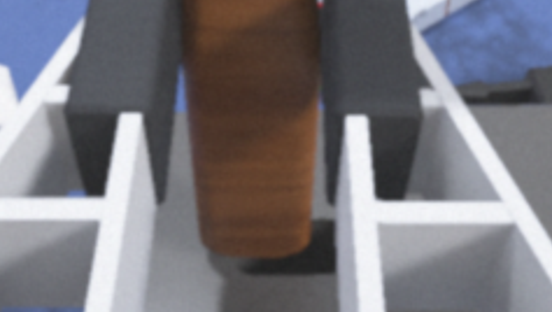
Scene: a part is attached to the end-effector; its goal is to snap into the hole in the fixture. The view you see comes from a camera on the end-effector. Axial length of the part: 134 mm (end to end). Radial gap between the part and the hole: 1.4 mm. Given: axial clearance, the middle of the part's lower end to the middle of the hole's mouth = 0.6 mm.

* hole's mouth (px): (291, 246)
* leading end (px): (254, 245)
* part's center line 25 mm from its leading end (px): (253, 155)
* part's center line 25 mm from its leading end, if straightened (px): (245, 154)
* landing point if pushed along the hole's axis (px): (255, 247)
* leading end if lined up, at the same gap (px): (291, 244)

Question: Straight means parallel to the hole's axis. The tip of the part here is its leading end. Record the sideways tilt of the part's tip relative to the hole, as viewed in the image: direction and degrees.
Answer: Left, 2.4°

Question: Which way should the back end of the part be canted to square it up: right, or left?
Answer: It should be canted left.

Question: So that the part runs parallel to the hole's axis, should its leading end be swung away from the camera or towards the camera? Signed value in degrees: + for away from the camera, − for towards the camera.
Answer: -0.5
